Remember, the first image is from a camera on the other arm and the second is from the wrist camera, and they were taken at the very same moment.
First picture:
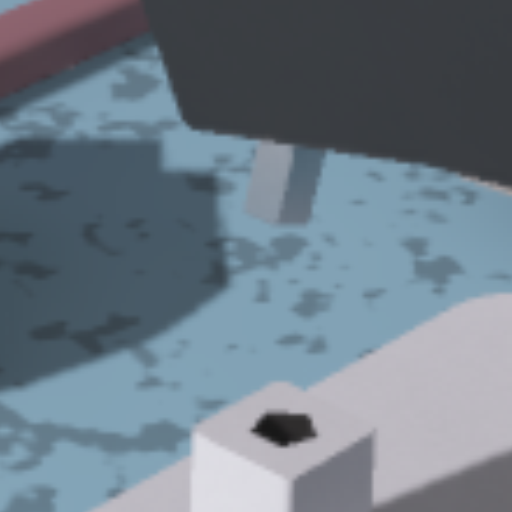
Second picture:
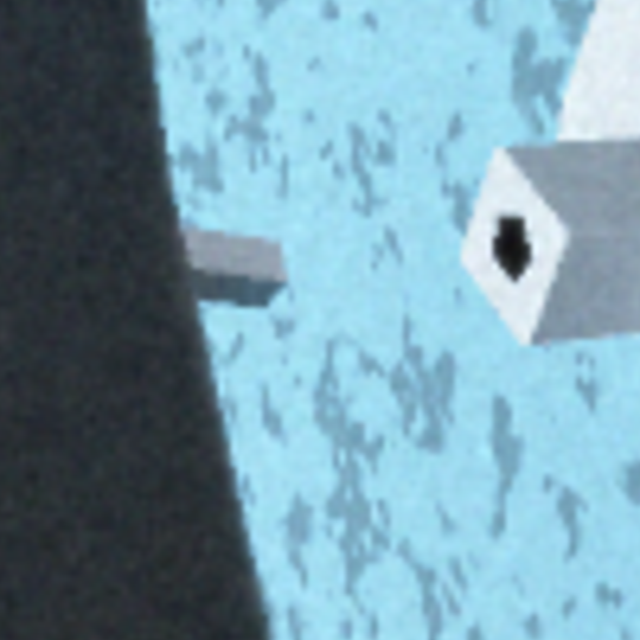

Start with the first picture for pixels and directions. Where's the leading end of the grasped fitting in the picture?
(274, 216)

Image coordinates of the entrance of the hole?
(284, 428)

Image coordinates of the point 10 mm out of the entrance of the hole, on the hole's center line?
(289, 303)

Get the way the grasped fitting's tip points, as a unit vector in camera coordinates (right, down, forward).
[-0.26, 0.90, 0.36]

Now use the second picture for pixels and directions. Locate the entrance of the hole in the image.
(511, 246)

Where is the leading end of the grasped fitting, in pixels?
(267, 272)

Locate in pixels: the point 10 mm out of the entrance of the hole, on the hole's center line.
(371, 258)

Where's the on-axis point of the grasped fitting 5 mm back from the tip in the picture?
(201, 262)

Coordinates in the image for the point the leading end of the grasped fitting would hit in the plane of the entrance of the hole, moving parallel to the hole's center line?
(502, 250)

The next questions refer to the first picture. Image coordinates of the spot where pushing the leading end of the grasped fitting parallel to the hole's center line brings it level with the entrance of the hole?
(268, 430)

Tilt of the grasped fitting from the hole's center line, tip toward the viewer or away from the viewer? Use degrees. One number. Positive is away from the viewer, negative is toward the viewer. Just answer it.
-11

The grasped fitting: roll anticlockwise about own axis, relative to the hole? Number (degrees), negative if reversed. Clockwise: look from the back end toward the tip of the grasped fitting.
7

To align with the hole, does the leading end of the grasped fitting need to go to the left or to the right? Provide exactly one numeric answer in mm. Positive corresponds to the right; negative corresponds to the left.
1

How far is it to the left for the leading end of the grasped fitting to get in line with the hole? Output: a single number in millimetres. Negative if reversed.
-1
